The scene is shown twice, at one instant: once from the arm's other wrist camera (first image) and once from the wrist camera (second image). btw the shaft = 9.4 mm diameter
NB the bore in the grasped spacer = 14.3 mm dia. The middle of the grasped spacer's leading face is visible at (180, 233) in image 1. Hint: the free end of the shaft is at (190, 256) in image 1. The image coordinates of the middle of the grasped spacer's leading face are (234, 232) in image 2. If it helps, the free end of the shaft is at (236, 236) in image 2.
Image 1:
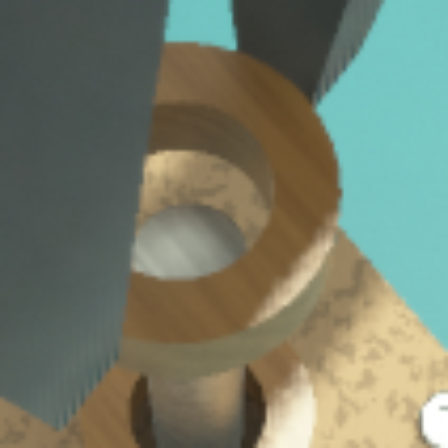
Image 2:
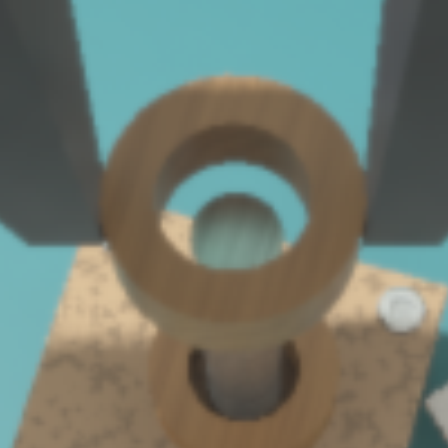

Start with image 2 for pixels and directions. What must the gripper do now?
It's lined up and straight, so guide it straight on.
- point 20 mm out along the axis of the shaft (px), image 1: (185, 162)
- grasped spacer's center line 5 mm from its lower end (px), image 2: (233, 213)
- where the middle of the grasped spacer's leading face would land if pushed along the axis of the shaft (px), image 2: (235, 245)
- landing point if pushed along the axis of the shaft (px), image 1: (181, 249)
